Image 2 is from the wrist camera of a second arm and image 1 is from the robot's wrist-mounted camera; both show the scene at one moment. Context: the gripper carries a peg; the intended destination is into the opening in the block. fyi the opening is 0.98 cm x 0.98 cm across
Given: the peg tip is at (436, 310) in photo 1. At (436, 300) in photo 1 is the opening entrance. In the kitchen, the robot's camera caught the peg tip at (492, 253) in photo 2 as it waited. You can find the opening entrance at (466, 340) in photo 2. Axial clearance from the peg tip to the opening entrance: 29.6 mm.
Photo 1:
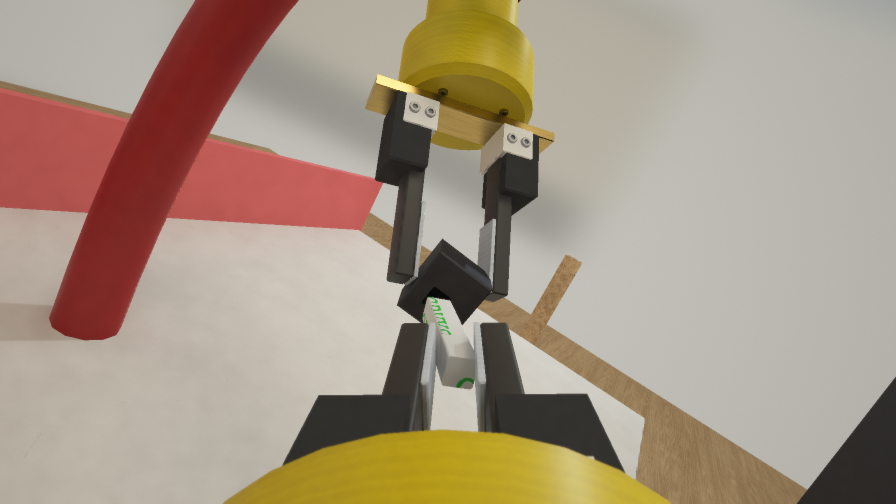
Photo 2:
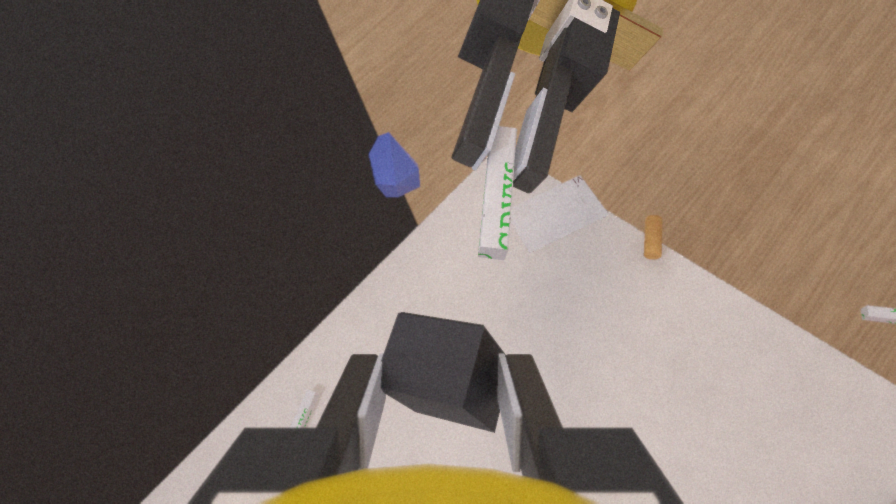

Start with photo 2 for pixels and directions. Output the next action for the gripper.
Tilt the peg's back end 10.1 deg to the right and 2.2 deg away from the viewer, pivoting on its tip. Roll it 24.2 deg clockwise, as seen from its back end. Move the peg 7 mm away from the viewer. Then slide it straight in.
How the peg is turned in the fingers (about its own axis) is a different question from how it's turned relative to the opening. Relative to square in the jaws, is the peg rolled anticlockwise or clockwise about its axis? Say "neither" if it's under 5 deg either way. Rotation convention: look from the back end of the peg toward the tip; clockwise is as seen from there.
Clockwise
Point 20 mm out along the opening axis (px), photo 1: (434, 317)
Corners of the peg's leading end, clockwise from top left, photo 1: (427, 296), (451, 300), (445, 323), (421, 319)
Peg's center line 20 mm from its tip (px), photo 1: (444, 331)
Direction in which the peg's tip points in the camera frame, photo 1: [-0.16, -0.25, 0.95]
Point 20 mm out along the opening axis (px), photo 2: (482, 286)
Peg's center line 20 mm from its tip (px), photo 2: (497, 201)
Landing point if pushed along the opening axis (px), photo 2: (469, 335)
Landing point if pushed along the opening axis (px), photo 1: (439, 285)
